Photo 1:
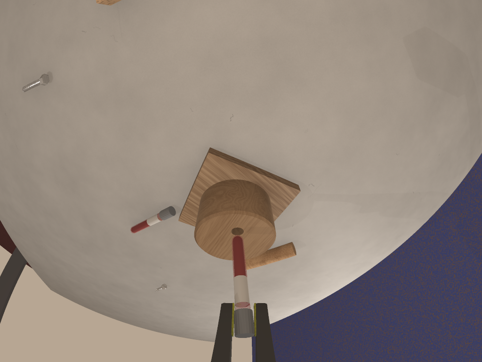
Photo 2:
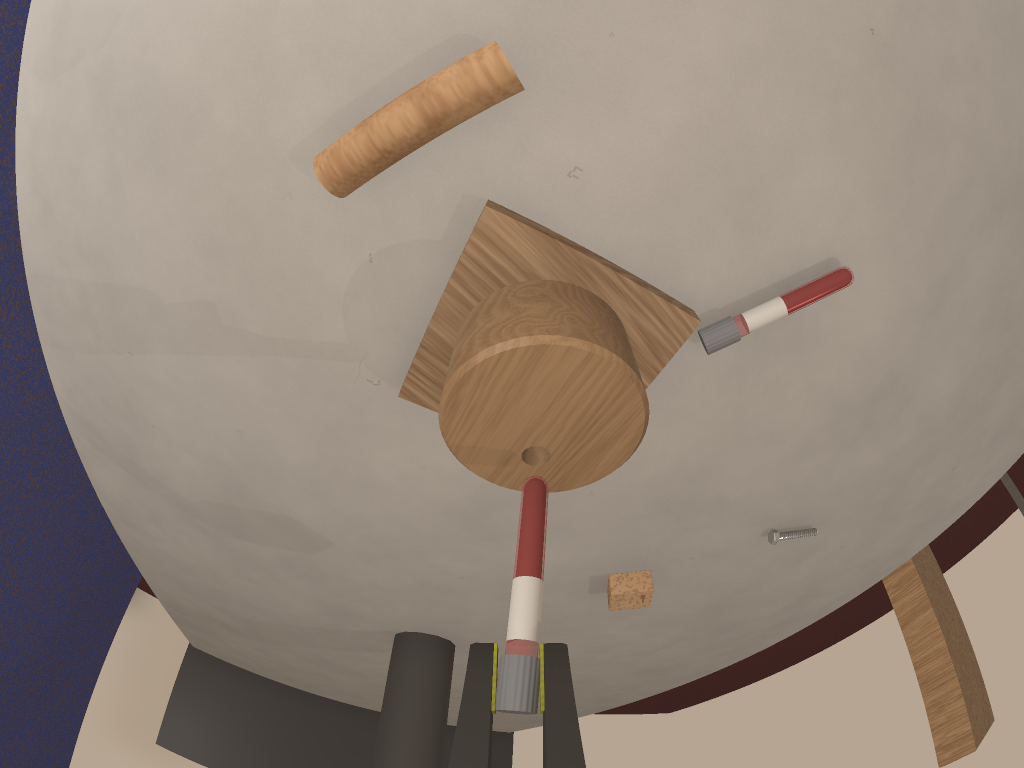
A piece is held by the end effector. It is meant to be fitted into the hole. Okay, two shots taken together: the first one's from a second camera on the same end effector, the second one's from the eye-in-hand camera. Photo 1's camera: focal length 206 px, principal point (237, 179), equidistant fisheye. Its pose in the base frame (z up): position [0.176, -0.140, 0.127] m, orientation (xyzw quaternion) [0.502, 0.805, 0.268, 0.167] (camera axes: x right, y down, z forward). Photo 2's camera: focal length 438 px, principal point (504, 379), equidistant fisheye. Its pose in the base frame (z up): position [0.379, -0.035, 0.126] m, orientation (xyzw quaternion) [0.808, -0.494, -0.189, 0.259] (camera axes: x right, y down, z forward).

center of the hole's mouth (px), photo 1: (237, 231)
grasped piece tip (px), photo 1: (237, 236)
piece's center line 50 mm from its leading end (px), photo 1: (242, 299)
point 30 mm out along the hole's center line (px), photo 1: (237, 266)
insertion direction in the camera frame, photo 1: [0.00, -0.60, 0.80]
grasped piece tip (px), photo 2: (536, 477)
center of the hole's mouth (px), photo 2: (536, 456)
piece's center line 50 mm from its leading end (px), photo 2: (523, 630)
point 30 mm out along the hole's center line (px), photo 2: (536, 533)
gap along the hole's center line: 6.9 mm
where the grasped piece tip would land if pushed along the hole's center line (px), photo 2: (536, 462)
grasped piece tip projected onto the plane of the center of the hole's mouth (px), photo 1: (237, 229)
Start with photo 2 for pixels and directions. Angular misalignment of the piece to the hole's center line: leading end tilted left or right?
right
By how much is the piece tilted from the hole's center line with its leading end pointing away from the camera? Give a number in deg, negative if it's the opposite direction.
-5
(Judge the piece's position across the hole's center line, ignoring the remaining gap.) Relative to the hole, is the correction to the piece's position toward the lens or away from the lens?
Toward the lens
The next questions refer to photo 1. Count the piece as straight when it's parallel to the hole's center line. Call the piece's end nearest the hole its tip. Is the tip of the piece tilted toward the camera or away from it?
away
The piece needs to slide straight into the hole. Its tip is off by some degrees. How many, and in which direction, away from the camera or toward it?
5 degrees, away from the camera.
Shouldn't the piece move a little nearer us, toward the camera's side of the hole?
No
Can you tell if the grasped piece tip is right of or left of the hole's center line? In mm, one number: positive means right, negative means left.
-0.2
